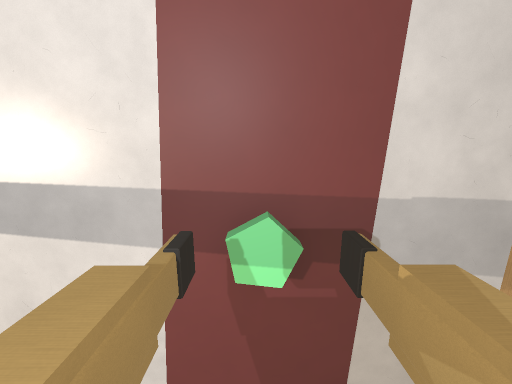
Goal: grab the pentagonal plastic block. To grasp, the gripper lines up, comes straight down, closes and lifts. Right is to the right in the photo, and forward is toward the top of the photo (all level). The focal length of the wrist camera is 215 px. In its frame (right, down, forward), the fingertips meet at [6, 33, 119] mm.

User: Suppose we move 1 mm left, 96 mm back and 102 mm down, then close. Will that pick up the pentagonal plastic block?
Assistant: No.

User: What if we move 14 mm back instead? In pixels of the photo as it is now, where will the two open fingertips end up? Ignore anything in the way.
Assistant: [195, 274] and [338, 274]

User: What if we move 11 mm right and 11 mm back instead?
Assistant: [214, 270] and [358, 269]
